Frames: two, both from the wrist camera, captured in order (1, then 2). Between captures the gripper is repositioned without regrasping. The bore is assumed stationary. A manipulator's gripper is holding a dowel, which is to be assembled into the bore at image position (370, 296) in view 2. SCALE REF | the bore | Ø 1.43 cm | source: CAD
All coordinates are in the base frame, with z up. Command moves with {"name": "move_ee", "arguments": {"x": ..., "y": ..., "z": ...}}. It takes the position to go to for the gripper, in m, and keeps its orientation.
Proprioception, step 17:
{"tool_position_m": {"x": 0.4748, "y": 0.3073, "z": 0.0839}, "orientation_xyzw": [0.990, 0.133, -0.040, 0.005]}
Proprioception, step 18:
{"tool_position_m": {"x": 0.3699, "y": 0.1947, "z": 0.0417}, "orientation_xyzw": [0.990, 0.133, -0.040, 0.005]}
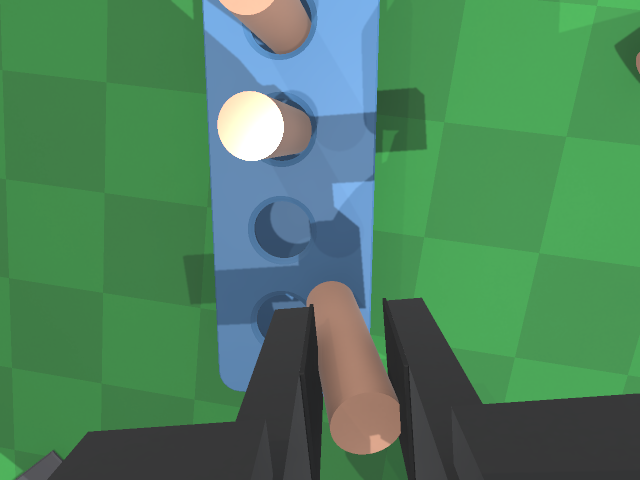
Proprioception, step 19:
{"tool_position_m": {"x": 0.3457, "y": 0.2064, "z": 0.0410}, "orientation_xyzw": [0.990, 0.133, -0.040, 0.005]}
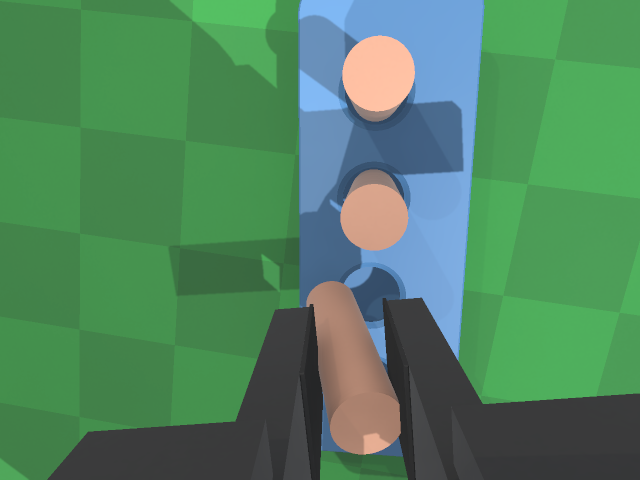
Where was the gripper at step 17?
{"x": 0.4748, "y": 0.3073, "z": 0.0839}
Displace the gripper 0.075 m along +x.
{"name": "move_ee", "arguments": {"x": 0.4207, "y": 0.2064, "z": 0.0410}}
